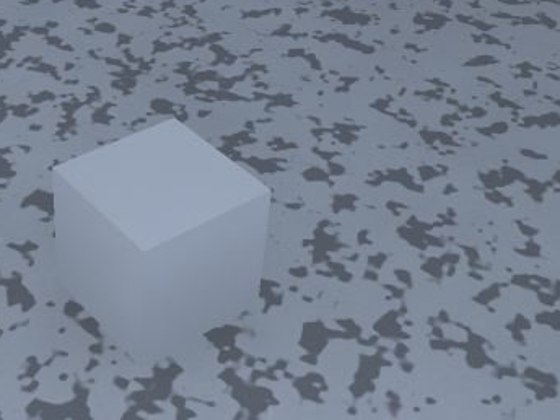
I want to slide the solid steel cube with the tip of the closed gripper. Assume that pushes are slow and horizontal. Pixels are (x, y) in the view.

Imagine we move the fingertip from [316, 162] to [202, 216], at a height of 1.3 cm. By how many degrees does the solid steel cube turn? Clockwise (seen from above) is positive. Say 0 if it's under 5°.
0
